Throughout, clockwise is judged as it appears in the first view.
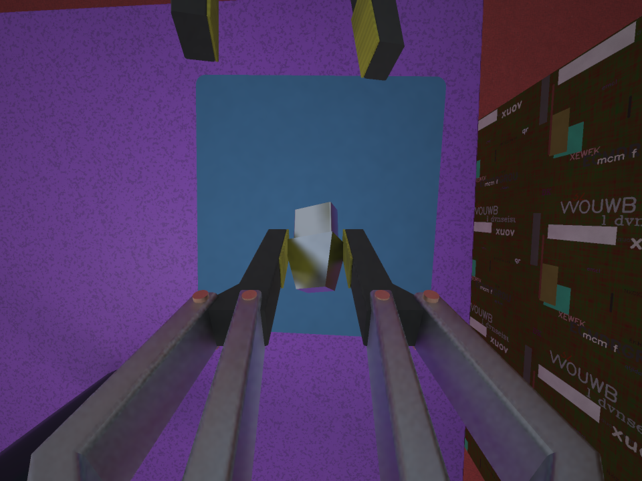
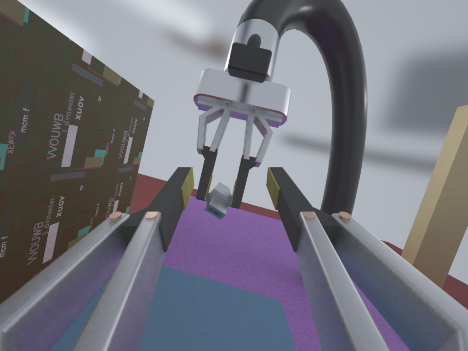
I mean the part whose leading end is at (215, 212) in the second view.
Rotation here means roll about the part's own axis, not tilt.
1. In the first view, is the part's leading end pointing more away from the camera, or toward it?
Away
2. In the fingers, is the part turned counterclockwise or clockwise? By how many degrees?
25.0 deg counterclockwise
